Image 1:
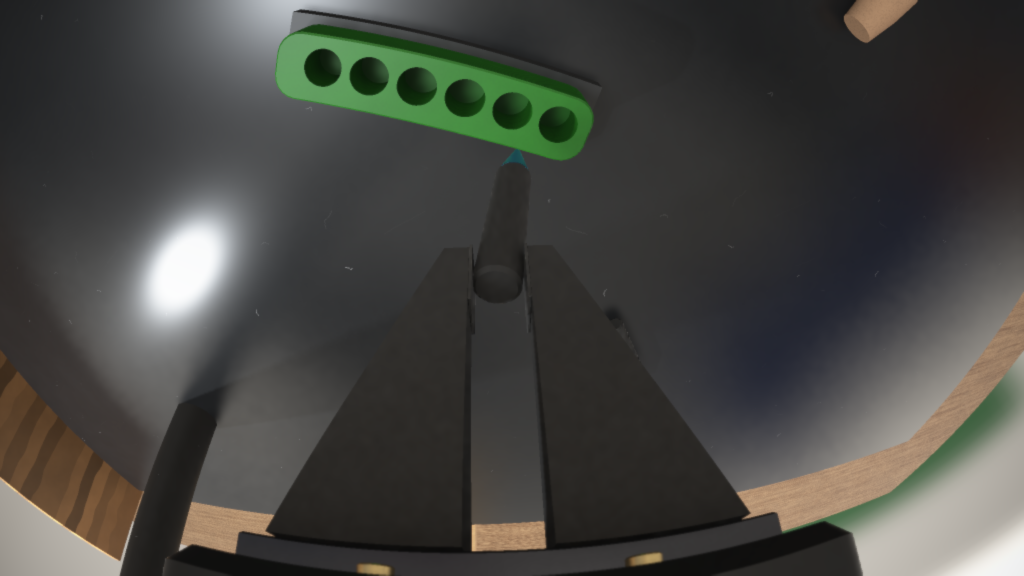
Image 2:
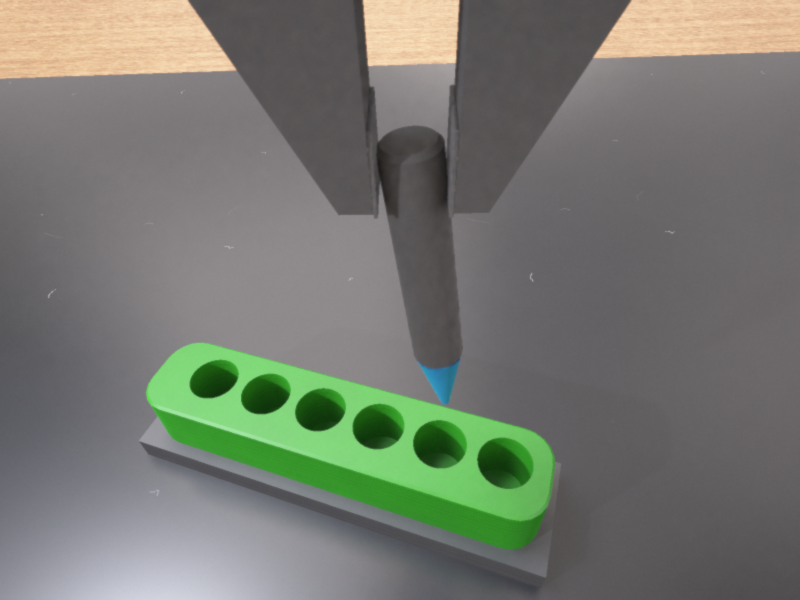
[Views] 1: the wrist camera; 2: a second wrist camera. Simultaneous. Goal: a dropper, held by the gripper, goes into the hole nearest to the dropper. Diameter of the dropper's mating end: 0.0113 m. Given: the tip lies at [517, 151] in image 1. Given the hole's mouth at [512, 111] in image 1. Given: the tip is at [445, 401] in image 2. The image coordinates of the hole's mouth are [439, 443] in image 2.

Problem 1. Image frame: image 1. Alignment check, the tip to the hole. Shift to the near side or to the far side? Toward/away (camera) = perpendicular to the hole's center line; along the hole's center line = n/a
Near side
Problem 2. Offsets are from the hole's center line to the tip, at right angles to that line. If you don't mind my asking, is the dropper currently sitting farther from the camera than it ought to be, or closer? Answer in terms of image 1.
farther
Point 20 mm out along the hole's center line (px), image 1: [514, 127]
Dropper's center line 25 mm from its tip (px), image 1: [512, 182]
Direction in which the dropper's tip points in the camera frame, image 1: [0.07, -0.65, 0.75]
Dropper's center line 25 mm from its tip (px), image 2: [436, 340]
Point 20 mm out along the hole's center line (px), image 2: [441, 407]
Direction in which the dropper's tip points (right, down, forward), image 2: [0.14, 0.70, 0.70]
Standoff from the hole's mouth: 31.6 mm
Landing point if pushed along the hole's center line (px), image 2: [441, 459]
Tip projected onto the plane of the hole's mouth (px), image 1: [513, 123]
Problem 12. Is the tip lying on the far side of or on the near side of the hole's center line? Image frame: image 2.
Near side
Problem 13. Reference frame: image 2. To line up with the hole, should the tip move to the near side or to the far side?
Far side
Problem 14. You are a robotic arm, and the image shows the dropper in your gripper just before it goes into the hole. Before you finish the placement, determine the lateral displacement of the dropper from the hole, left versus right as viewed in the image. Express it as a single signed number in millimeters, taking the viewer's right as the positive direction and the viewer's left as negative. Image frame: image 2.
+0.8 mm
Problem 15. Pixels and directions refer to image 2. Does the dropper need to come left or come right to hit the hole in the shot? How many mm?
Left, 0.8 mm
